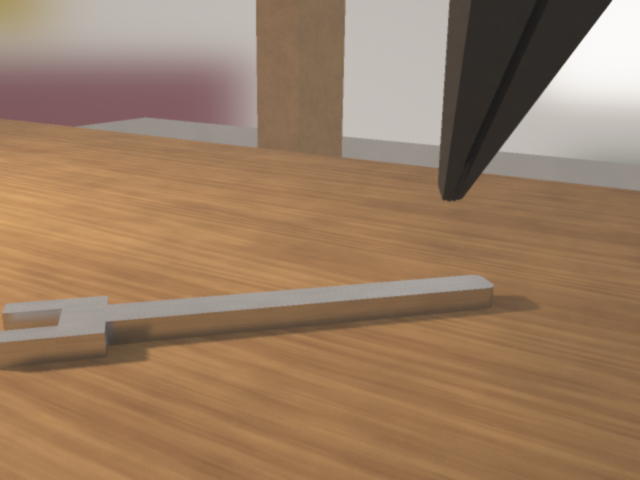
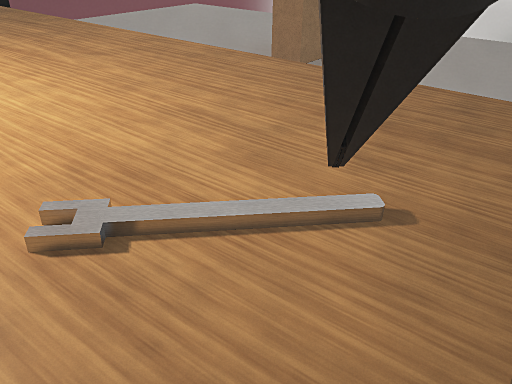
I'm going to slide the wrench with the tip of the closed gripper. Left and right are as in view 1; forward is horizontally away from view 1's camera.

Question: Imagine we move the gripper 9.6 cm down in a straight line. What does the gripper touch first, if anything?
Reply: The table
